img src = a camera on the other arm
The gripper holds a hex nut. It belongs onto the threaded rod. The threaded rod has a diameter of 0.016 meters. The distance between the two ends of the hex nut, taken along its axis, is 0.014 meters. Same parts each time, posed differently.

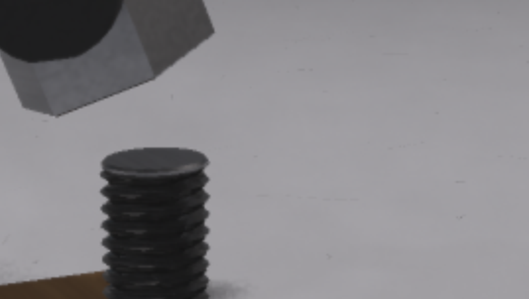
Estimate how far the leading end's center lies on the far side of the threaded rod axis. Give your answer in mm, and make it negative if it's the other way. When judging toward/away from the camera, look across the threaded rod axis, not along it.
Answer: 0.1
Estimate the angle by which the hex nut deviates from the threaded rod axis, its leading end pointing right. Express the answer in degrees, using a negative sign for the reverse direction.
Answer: 21
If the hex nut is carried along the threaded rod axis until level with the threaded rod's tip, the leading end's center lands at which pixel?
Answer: [119, 159]
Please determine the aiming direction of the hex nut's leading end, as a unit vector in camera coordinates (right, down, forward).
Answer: [0.42, 0.84, 0.35]

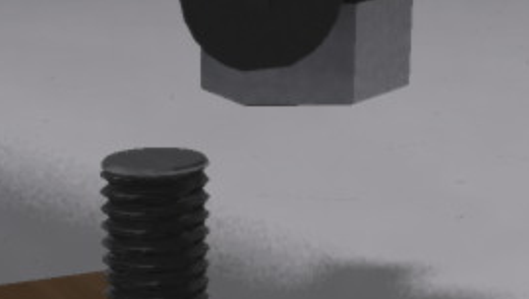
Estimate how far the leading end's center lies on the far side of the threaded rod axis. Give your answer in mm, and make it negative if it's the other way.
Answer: 8.5
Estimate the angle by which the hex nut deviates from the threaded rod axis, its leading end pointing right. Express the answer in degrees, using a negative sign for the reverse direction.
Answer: 0
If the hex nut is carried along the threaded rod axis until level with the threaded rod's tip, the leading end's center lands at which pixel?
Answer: [302, 141]
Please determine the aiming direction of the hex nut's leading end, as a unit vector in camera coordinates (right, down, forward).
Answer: [0.06, 0.92, 0.38]
